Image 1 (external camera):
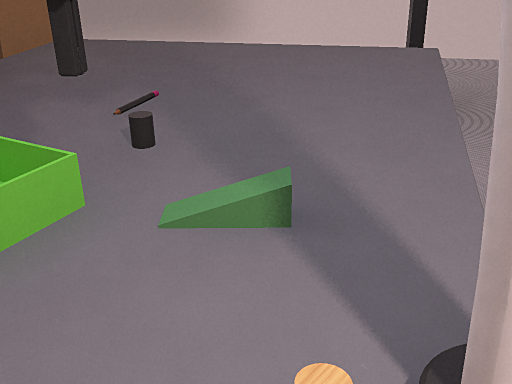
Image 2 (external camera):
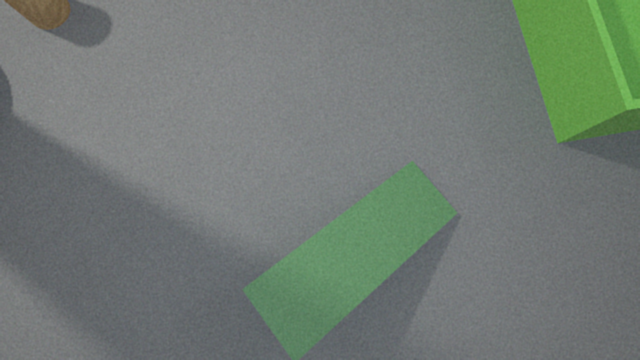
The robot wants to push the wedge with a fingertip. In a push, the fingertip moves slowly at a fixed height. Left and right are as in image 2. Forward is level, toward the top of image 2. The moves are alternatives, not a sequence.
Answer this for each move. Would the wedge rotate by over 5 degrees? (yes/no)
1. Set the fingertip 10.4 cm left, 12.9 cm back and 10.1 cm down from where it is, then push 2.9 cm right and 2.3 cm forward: yes
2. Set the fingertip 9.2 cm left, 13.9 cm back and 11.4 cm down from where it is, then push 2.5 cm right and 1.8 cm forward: no
